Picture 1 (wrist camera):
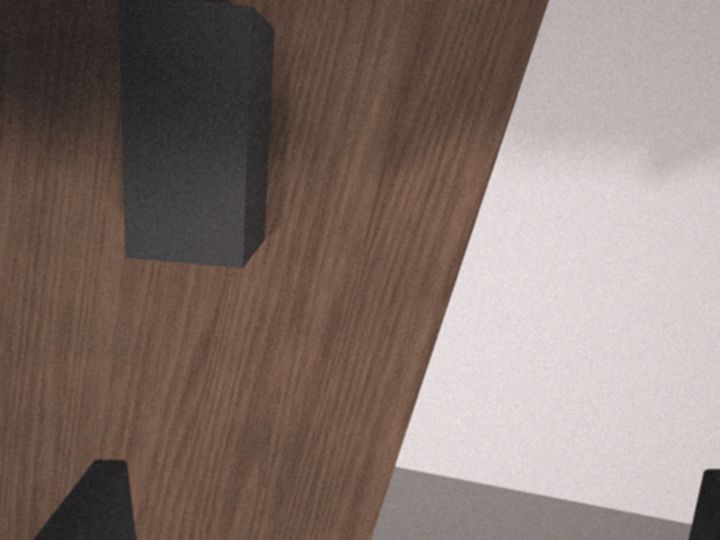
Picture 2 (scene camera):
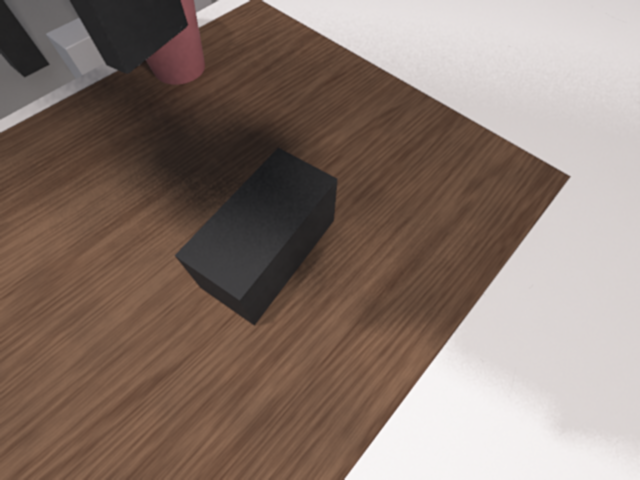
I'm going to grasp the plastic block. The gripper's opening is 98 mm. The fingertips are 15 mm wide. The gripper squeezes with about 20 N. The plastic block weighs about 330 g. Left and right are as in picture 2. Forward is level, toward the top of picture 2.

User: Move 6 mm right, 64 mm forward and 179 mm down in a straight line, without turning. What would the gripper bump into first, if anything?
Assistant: The plastic block
